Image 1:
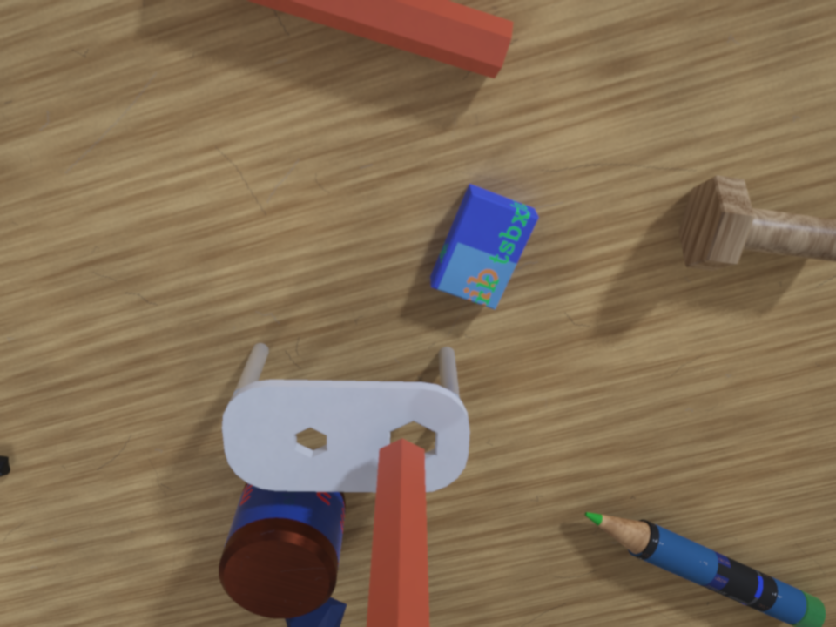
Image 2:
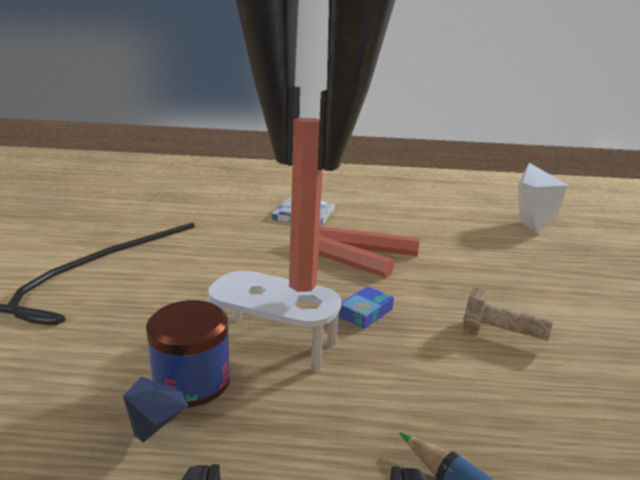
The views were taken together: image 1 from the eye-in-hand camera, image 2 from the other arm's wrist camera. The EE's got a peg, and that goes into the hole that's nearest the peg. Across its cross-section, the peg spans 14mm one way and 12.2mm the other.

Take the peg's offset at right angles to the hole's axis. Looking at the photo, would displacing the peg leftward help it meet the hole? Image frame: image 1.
No
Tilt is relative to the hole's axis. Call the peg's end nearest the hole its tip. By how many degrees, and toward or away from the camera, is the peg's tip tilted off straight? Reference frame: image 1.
2 degrees, away from the camera.
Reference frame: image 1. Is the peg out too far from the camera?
No
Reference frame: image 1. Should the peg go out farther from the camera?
Yes
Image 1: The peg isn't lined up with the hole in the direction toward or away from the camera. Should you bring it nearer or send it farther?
Farther
